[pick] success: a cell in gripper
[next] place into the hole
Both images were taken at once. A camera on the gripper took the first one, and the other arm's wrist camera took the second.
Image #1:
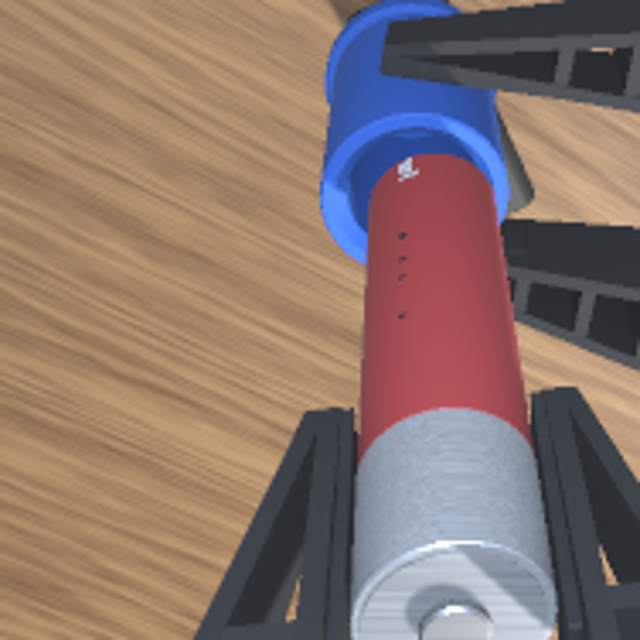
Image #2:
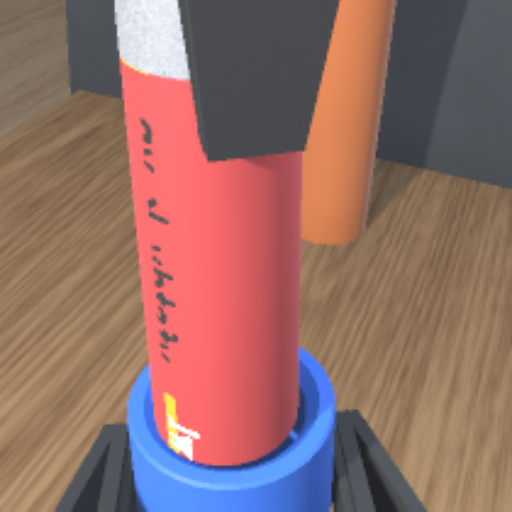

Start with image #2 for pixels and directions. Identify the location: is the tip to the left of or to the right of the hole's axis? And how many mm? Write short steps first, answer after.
Tip at [226, 407], hole at [231, 397]
Gap along the axis ≈ 1.0 mm
Pushed straight in, it lands at [226, 413]
Its miss has a component of 5.7 px to the left
Scale that way ≈ 7.71 px/mm
Offset = 5.7 / 7.71 = 0.7 mm
So: 0.7 mm left

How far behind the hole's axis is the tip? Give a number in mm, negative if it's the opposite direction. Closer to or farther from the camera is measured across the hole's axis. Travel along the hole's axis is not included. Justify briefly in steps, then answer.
Image #2: tip at [226, 407], hole at [231, 397]
Image #1: tip at [432, 207], hole at [415, 198]
Let g be the gap along the axis, d the offset away from image #2's camera, and s the offset to the right in image #2
s ≈ -0.7 mm
In image #2 it looks -1.2 mm out along the axis: 0.69 g + 0.72 d = -1.2
In image #1 it looks 2.5 mm across the axis (right is positive): -0.99 d + 0.14 s = 2.5
Solving: g = 1.0 mm, d = -2.6 mm
So: -2.6

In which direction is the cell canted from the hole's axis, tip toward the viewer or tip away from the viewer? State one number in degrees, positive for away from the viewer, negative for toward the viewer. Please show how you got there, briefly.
Tip at [226, 407]
30 mm back along its center line: [218, 208]
If it were straight, that would be at [218, 208]
The difference has a component of 0.0 px away from the viewer
At about 4.91 px/mm, that's 0.0 / 4.91 = 0.0 mm
Its rear end leans asin(0.0 / 30) = 0° that way
So: 0
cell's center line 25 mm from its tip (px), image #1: [438, 322]
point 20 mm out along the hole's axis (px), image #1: [417, 284]
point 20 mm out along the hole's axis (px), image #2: [227, 274]
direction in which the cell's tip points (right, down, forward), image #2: [0.00, 0.90, 0.44]
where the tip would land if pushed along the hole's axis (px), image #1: [432, 203]
